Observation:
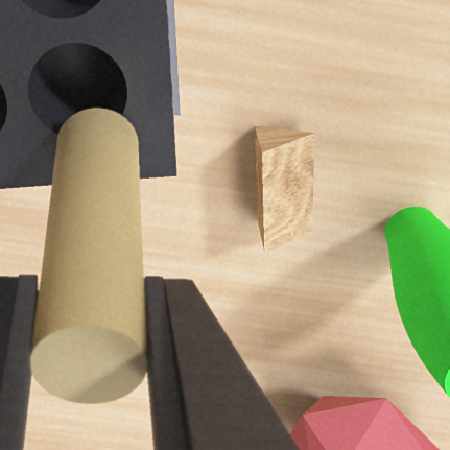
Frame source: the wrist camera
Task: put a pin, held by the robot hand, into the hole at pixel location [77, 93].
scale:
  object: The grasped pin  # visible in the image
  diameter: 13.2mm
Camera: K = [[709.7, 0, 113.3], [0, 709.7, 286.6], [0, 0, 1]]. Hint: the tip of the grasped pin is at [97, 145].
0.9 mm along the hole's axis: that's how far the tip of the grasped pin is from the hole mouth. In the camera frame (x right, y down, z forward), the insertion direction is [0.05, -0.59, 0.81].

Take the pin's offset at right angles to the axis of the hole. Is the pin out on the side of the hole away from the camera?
Yes

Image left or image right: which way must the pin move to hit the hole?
Image left

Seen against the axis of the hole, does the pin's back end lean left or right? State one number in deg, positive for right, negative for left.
4

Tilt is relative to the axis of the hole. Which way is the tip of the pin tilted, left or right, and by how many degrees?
Left, 4 degrees

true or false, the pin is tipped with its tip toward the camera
true

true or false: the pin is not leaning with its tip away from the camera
true

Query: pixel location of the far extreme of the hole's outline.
[69, 138]

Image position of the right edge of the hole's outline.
[126, 103]

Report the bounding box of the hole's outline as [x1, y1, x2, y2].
[28, 42, 127, 139]

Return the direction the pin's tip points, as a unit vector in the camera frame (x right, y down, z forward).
[0.00, -0.67, 0.74]

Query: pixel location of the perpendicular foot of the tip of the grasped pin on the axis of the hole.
[77, 95]
